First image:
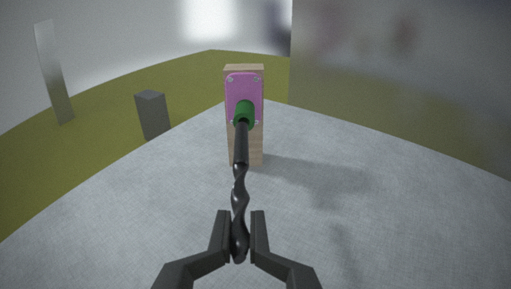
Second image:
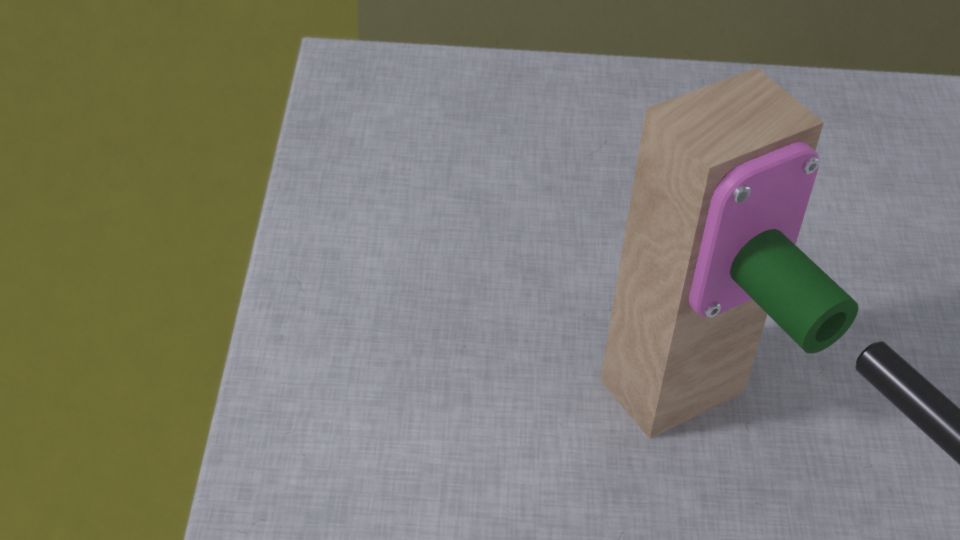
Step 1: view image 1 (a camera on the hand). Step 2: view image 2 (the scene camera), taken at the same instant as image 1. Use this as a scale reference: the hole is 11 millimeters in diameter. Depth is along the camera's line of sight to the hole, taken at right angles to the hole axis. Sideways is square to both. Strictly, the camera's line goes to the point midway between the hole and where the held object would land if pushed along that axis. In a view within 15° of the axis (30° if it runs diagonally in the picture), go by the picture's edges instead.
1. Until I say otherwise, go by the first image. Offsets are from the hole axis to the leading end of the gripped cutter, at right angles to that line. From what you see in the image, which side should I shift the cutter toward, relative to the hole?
The right

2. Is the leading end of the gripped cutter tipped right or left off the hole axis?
left

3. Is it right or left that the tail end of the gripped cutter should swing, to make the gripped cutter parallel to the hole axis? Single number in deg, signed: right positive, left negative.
-2

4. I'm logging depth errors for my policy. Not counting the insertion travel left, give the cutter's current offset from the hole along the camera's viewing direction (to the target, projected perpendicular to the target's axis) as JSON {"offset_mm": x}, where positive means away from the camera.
{"offset_mm": -3.6}

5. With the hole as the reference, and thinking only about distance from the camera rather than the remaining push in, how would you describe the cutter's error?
Closer to the camera than the target

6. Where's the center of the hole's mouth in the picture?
[243, 122]

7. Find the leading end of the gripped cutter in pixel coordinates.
[241, 126]

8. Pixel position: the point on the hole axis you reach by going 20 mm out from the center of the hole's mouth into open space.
[242, 134]

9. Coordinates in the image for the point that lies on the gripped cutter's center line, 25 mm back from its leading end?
[241, 143]

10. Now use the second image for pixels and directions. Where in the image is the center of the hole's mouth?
[830, 327]

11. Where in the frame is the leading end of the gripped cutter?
[867, 354]

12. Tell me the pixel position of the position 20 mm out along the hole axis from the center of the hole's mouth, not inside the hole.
[881, 375]

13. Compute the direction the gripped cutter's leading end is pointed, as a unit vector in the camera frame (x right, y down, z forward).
[-0.55, -0.61, 0.57]

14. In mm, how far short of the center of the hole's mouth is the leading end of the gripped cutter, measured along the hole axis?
14.4 mm

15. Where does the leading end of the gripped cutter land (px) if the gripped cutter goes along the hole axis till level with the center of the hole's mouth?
[831, 319]

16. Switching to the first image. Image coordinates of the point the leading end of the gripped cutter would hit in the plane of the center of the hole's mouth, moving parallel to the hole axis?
[242, 118]

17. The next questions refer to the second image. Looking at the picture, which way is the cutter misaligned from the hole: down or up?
Up

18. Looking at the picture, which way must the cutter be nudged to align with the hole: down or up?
Down
